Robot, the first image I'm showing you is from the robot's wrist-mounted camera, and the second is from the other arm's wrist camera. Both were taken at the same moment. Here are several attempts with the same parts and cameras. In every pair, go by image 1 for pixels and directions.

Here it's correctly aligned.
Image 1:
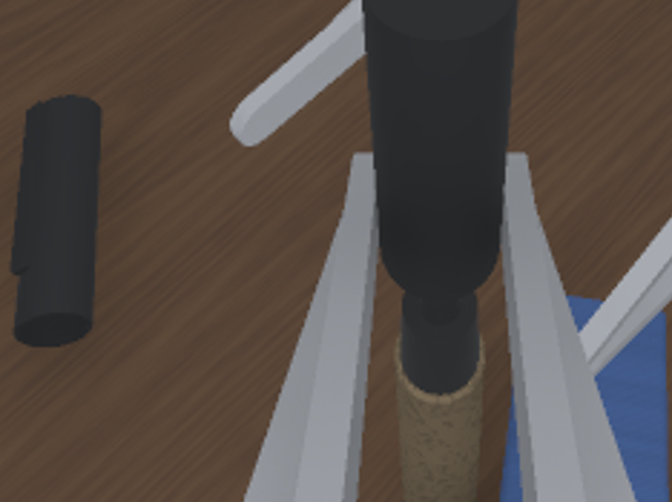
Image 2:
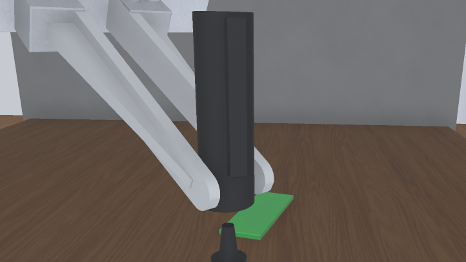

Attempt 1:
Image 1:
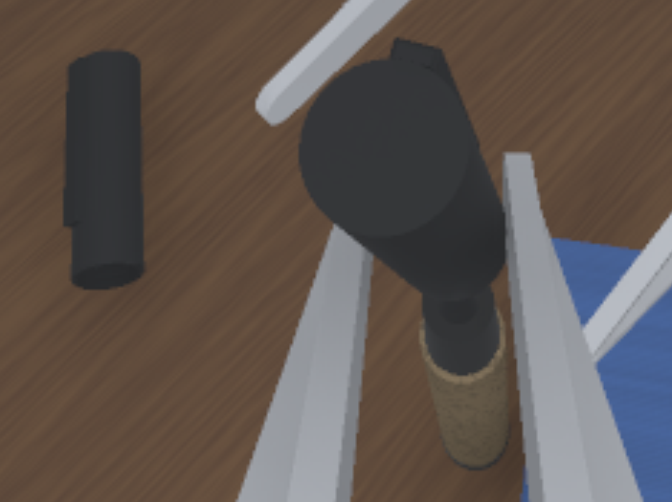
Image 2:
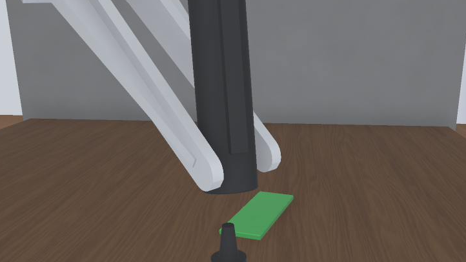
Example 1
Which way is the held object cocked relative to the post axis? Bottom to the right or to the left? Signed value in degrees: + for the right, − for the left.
5
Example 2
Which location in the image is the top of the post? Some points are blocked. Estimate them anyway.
(455, 279)

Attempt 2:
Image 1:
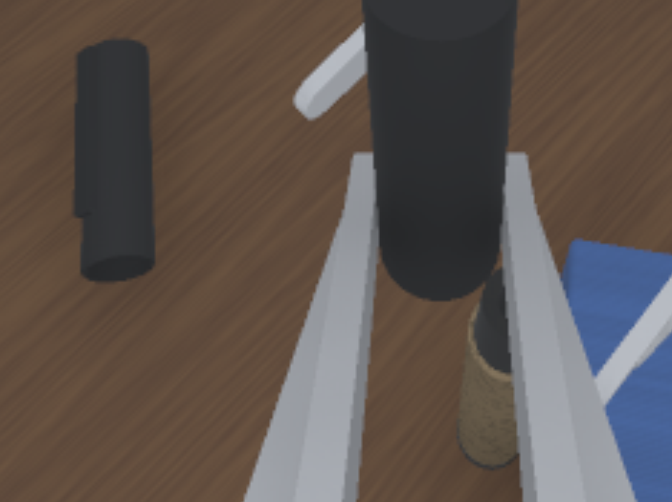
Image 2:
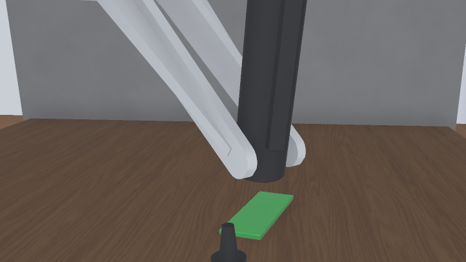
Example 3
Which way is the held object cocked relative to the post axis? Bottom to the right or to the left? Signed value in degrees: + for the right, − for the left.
2
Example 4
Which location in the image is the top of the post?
(523, 277)

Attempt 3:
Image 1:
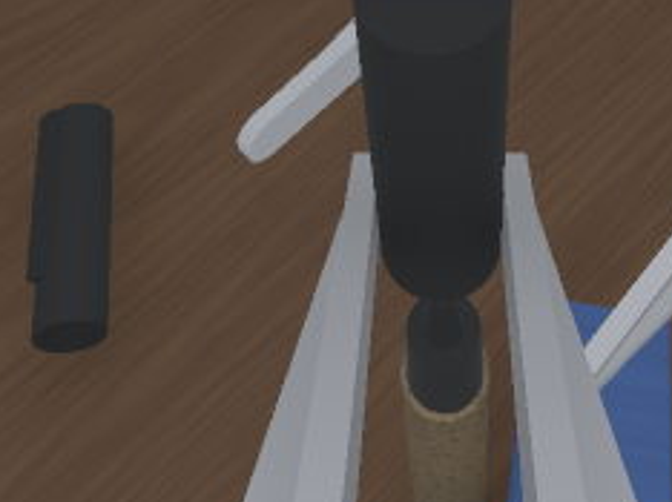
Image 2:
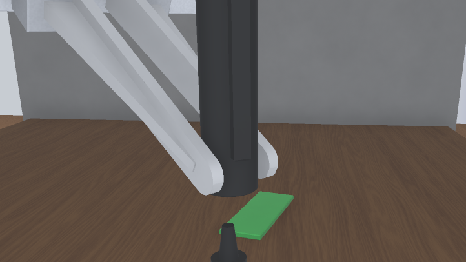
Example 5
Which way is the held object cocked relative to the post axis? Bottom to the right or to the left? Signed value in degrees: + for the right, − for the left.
0
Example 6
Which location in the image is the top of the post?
(442, 295)
